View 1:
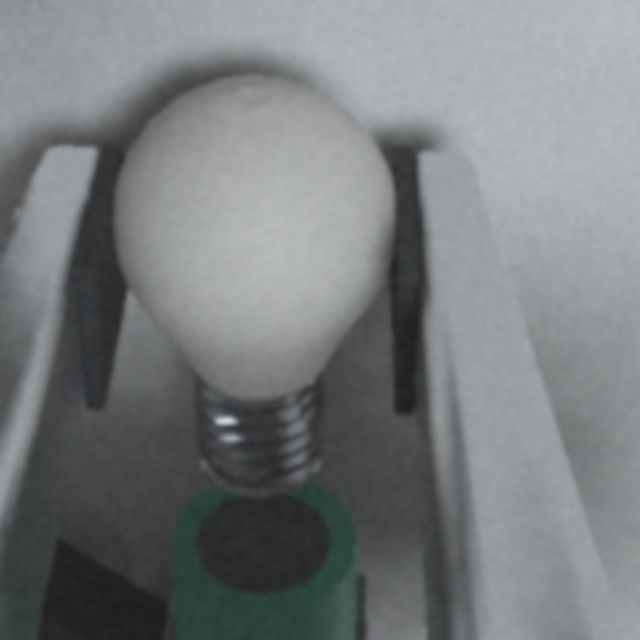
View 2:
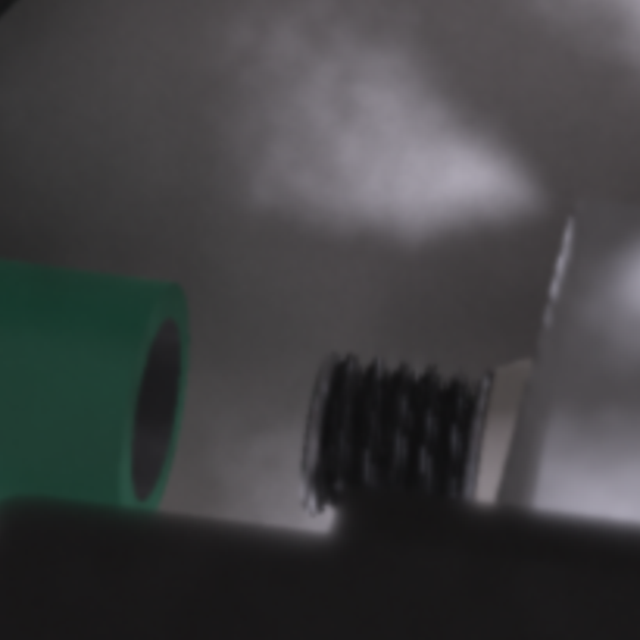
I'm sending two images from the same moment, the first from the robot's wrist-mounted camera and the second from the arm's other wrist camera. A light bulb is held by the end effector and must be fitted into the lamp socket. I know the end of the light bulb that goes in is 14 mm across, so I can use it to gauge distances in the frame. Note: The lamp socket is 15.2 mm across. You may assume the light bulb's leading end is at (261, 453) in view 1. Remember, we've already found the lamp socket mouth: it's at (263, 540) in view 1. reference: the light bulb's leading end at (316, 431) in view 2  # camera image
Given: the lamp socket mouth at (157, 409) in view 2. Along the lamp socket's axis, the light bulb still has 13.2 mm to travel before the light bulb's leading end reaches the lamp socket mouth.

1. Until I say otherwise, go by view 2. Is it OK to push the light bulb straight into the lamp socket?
Yes. It's lined up and straight, so push it straight in.
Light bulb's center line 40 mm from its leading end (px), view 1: (253, 139)
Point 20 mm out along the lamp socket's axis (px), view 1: (260, 404)
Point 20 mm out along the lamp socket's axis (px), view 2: (399, 441)
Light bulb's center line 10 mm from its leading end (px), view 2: (437, 447)
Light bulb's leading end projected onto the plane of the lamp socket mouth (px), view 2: (156, 410)
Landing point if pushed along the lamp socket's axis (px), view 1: (263, 541)
